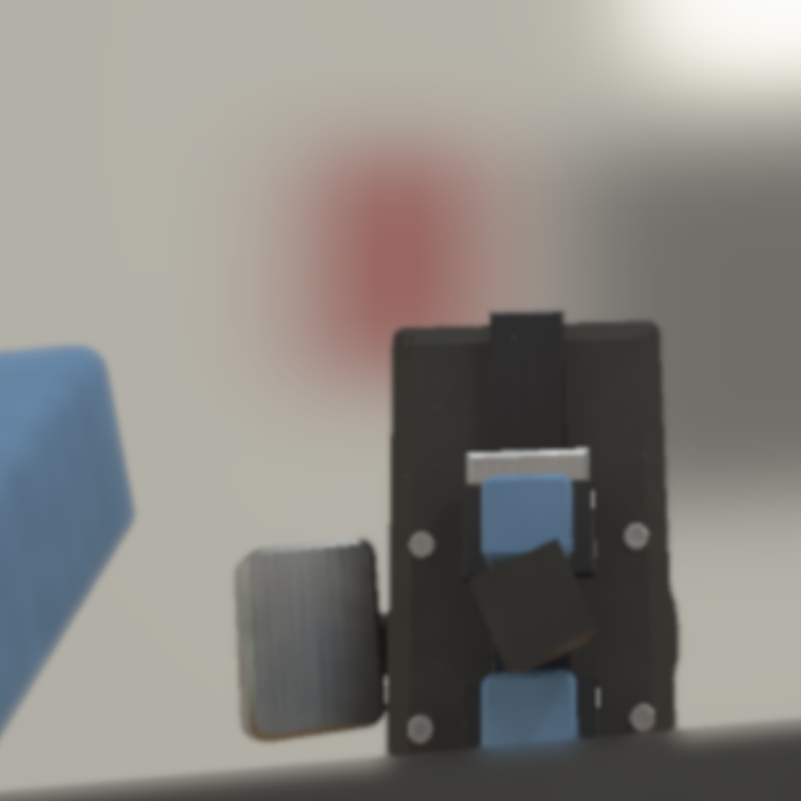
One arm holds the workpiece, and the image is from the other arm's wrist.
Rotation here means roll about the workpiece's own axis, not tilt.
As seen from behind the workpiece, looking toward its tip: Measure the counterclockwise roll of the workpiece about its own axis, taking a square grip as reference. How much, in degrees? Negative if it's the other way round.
-22.9
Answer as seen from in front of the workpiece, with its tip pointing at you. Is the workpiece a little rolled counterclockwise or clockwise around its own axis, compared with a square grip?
counterclockwise
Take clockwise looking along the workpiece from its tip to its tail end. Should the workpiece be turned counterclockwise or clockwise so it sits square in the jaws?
clockwise
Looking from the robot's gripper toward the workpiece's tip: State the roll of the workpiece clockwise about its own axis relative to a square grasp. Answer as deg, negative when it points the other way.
+22.9
